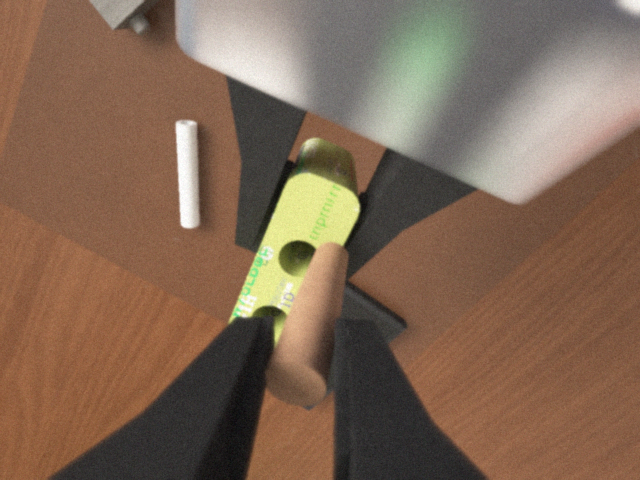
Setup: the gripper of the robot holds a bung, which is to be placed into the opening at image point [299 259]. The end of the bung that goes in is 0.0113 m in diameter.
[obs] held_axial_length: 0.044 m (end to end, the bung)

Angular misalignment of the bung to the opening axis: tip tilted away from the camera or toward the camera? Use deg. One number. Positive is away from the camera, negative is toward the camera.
-7
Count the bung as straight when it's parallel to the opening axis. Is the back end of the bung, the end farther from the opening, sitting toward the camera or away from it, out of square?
Away from it
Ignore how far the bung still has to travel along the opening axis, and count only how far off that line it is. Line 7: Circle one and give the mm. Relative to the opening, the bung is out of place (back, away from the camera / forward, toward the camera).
Forward, toward the camera, 4 mm
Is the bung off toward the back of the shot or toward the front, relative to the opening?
Toward the front
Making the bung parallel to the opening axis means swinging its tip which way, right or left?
Left
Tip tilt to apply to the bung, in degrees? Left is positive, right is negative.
+7°
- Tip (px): (331, 255)
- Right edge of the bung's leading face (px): (347, 258)
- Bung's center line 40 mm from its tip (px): (299, 366)
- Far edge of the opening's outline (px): (297, 277)
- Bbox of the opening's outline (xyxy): [278, 240, 320, 277]
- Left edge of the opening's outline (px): (278, 256)
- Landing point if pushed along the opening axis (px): (332, 249)
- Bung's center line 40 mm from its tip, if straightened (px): (326, 352)
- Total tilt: 10 deg
